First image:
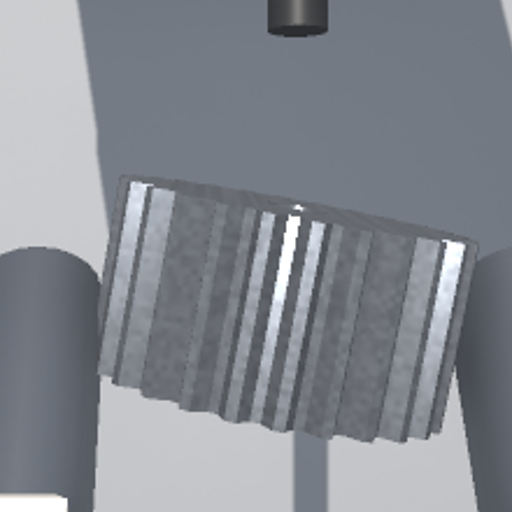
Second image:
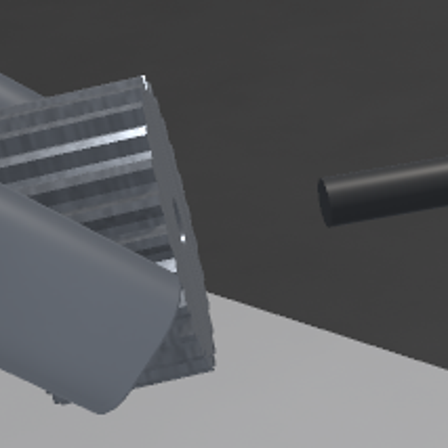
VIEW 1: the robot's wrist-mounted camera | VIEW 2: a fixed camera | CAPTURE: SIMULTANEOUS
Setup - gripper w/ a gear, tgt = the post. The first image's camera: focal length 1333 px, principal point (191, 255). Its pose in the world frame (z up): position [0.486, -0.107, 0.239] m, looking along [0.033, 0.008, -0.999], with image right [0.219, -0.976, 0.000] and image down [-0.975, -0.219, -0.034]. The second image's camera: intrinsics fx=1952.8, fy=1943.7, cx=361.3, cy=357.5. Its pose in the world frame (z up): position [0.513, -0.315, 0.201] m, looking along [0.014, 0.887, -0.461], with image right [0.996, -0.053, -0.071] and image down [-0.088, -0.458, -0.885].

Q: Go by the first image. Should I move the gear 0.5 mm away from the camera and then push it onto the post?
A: Not yet. Tilt the gear's rear end 11 degrees right and 7 degrees towards the camera, pivoting on its leading end. Then make that move, and push it straight on.
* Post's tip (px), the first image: (297, 31)
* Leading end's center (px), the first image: (298, 207)
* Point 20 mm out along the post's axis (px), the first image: (298, 244)
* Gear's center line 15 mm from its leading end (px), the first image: (268, 364)
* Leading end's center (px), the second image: (179, 223)
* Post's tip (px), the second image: (324, 202)
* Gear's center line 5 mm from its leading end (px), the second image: (135, 233)
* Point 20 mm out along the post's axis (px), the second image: (150, 233)
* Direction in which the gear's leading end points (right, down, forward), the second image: [0.97, -0.22, -0.01]
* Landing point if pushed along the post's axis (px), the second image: (324, 198)
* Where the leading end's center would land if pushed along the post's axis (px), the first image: (297, 29)
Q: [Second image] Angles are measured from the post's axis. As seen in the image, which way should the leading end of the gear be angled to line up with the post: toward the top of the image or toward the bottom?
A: bottom
